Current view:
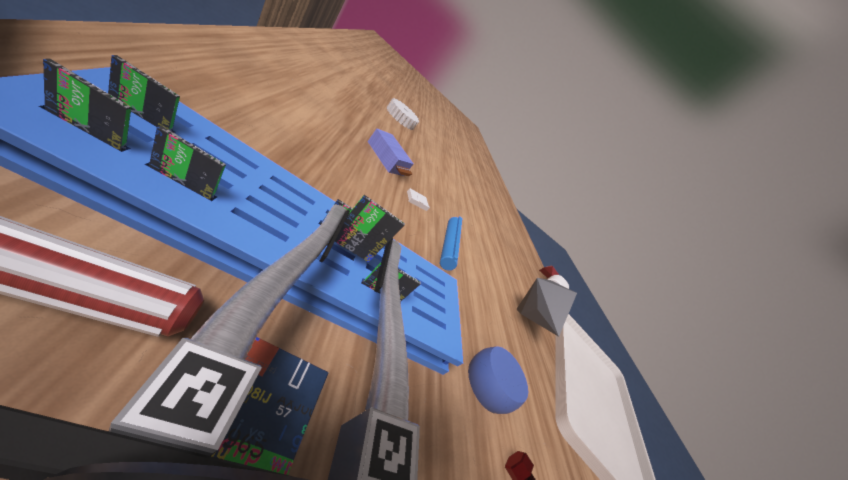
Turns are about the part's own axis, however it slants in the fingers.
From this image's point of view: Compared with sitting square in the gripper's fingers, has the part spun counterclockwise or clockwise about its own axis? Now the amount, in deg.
0.0°
